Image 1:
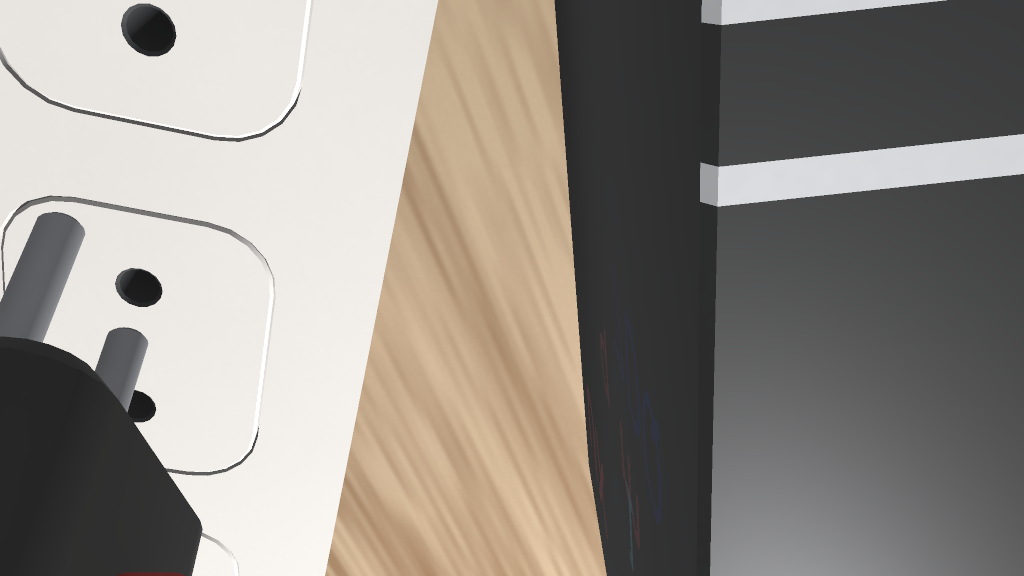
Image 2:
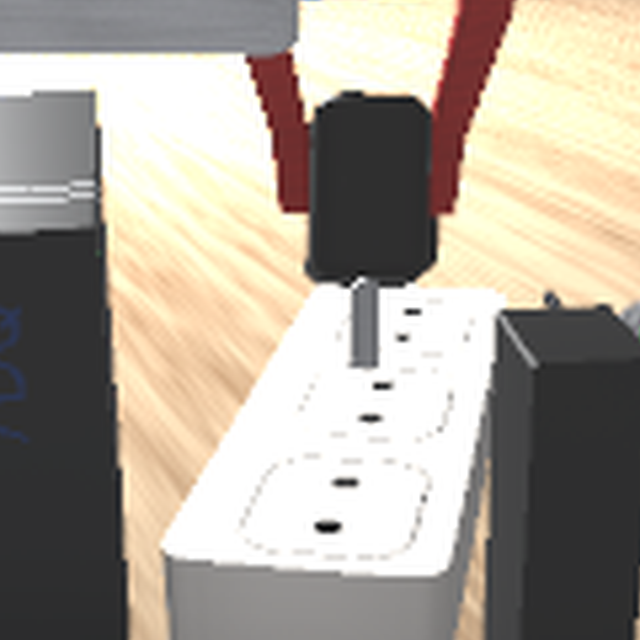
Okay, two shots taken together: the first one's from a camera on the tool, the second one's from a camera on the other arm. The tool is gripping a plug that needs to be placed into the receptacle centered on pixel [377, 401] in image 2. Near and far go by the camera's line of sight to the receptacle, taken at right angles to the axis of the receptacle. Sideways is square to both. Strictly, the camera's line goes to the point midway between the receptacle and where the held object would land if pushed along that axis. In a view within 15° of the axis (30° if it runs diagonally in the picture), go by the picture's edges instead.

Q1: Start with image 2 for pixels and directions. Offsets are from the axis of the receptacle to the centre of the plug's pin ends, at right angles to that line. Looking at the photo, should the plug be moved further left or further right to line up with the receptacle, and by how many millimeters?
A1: Further right, 3.2 mm
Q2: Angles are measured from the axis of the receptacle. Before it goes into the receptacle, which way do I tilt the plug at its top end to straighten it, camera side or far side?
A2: Camera side
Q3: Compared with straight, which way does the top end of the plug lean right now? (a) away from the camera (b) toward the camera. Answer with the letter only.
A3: a
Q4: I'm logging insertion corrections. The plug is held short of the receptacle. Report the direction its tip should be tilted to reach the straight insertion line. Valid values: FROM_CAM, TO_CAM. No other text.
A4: FROM_CAM
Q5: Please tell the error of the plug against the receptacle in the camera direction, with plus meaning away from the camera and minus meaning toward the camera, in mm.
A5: -19.3 mm
